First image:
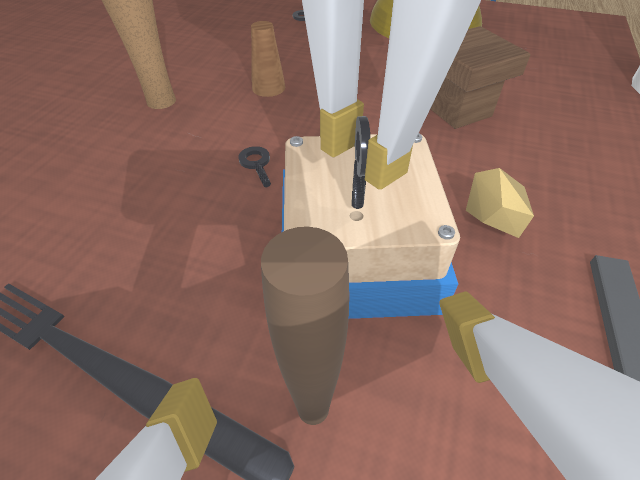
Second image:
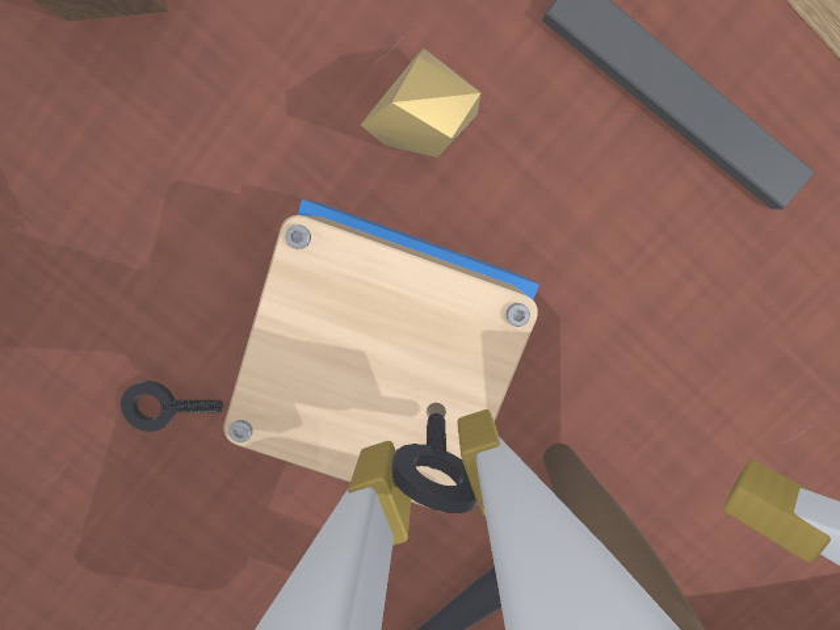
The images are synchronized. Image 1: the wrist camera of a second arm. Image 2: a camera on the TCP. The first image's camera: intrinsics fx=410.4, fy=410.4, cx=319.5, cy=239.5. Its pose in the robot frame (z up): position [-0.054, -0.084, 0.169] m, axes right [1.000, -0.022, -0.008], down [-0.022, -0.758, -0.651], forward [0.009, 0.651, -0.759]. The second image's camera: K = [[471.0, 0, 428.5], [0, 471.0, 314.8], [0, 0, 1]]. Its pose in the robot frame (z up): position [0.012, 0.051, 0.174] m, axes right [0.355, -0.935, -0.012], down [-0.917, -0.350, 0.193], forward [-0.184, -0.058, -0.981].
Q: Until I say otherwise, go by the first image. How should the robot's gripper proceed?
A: It's lined up and straight, so guide it straight in.

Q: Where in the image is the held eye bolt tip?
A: (357, 204)

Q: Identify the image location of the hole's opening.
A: (356, 215)

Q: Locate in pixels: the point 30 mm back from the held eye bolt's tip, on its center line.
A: (362, 141)

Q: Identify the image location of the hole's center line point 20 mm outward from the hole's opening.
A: (359, 178)

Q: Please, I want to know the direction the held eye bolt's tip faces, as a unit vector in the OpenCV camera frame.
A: [0.01, 0.65, 0.76]

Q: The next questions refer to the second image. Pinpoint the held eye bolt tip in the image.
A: (436, 421)

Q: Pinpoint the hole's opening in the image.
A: (436, 411)

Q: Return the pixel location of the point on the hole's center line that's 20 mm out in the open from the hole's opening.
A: (436, 444)

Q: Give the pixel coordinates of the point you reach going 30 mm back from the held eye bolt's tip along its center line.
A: (436, 480)

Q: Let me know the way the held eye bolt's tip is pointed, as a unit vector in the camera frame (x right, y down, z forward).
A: [0.02, -0.19, 0.98]

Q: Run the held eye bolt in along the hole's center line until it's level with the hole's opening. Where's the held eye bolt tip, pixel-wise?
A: (436, 411)

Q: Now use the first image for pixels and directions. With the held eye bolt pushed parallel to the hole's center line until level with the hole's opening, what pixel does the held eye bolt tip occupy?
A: (356, 216)
